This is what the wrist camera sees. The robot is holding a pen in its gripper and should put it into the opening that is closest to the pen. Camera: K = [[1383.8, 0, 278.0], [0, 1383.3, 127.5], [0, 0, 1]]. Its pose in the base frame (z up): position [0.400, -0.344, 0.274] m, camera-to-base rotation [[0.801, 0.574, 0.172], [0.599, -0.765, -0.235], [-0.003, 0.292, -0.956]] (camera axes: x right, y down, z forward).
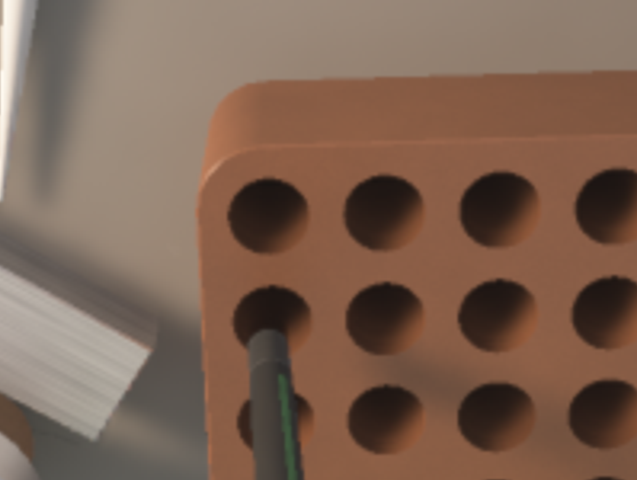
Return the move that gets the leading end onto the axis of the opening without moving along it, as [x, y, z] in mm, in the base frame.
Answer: [0.9, 0.0, 0.0]
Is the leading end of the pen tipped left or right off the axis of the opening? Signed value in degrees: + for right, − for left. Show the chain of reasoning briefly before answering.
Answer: Leading end at (268, 345)
30 mm back along its center line: (275, 433)
If it were straight, that would be at (266, 432)
The difference has a component of 9.5 px right
At about 6.51 px/mm, that's 9.5 / 6.51 = 1.5 mm
Its rear end leans asin(1.5 / 30) = 3° that way, so its leading end points left
=> -3
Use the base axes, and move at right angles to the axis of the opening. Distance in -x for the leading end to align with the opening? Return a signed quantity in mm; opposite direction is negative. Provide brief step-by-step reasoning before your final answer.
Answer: Move right ≈ 0.7 mm, along [0.81, 0.58, 0.00]
Move away from the camera ≈ 0.5 mm, along [0.58, -0.81, 0.00]
x: 0.7 × 0.81 + 0.5 × 0.58 = 0.9 mm
=> -0.9
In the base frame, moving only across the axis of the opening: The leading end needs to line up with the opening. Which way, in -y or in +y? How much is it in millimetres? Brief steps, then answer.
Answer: Move right ≈ 0.7 mm, along [0.81, 0.58, 0.00]
Move away from the camera ≈ 0.5 mm, along [0.58, -0.81, 0.00]
y: 0.7 × 0.58 + 0.5 × -0.81 = 0.0 mm
=> 0.0 mm
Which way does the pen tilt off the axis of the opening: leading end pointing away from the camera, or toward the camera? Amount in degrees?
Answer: 0°
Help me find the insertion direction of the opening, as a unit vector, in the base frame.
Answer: [0.00, 0.00, -1.00]
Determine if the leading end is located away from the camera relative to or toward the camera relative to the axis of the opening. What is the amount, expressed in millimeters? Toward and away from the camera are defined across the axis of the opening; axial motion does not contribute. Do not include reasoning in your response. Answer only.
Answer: 0.5 mm toward
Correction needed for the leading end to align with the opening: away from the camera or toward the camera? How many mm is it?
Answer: 0.5 mm away
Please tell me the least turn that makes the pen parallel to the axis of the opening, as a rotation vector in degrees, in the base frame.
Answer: [1, -3, 0]
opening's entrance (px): (272, 322)
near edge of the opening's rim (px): (273, 285)
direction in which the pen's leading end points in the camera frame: [-0.05, -0.30, 0.95]
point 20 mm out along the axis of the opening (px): (271, 373)
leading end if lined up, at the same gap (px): (272, 348)
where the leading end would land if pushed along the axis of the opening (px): (268, 319)
